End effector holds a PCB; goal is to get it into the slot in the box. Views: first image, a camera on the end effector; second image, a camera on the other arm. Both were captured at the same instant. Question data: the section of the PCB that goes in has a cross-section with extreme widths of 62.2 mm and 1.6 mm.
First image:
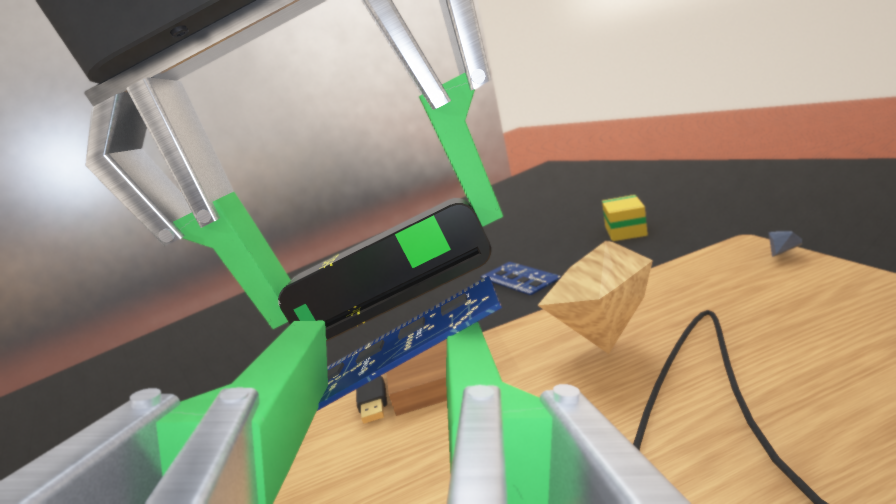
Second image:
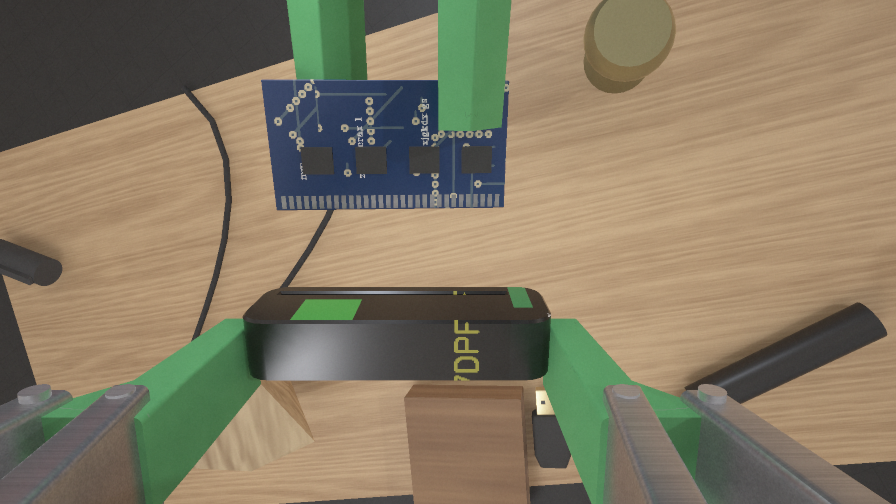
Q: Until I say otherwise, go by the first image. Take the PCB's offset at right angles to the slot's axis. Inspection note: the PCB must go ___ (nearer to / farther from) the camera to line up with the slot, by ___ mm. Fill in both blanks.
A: Nearer to, 4.5 mm

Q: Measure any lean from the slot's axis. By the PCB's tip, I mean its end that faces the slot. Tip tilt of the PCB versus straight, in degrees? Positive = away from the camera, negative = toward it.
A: +3.4°

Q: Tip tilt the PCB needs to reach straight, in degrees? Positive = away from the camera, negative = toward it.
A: -3.4°

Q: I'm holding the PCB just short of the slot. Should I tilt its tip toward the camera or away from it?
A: Toward the camera.

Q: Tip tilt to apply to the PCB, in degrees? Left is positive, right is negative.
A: +3.0°

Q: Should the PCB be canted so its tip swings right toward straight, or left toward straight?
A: Left

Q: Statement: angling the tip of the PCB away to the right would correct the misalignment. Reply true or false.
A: false

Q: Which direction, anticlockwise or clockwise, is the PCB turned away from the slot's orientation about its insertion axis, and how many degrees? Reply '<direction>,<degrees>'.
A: anticlockwise,3.9

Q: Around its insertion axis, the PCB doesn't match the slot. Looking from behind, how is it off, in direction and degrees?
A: Counter-clockwise by 3.9°

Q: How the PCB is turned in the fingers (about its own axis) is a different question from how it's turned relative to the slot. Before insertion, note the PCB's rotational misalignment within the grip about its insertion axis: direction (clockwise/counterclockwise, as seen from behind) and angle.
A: Counterclockwise, 30.3°

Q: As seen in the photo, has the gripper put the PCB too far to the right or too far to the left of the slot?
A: It has put it too far to the right.
